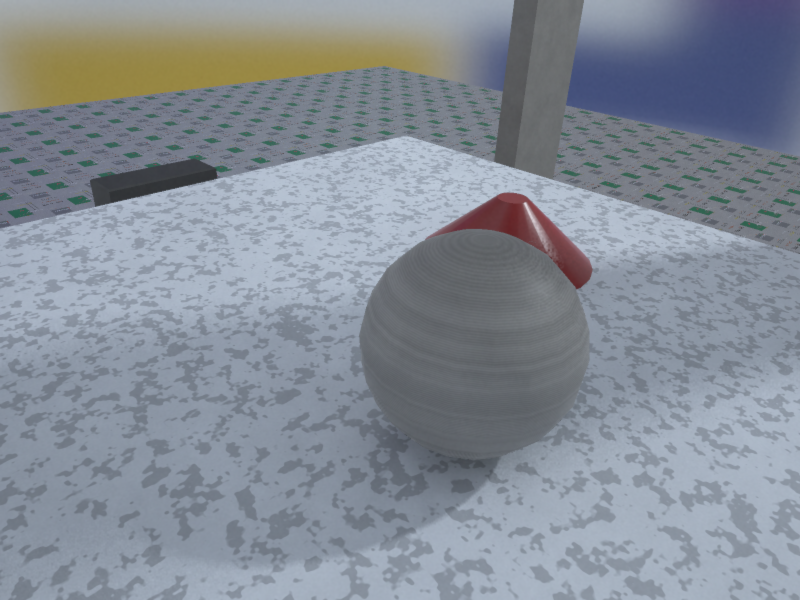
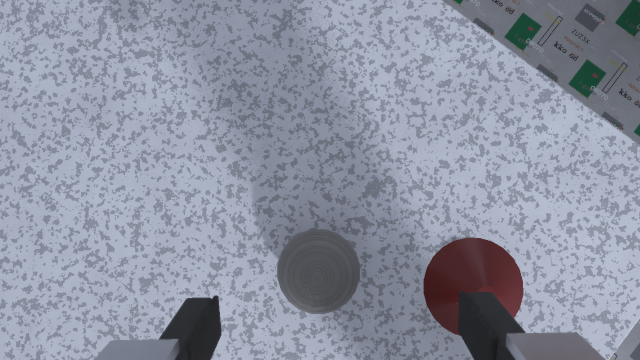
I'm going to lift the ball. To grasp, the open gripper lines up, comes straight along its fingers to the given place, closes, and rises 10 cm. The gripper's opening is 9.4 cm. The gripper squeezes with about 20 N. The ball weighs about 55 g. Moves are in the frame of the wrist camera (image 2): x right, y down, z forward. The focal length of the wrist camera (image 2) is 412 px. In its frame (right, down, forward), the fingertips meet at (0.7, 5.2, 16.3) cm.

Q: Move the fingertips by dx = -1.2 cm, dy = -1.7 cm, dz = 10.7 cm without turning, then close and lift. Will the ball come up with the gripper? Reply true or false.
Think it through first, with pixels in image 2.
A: Open fingertips: (241, 235) and (384, 232)
Their height above the table: 3.8 cm
Way in: clear.
The fingers overlap it by 1.7 cm from their tips.
They meet a corner or a slope.
That's too steep for friction to hold.
Answer: false

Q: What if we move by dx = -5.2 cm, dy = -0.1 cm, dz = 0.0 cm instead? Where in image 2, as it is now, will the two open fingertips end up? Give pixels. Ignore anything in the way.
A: (90, 312) and (326, 308)

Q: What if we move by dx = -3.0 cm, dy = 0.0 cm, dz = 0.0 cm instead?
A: (145, 314) and (382, 310)
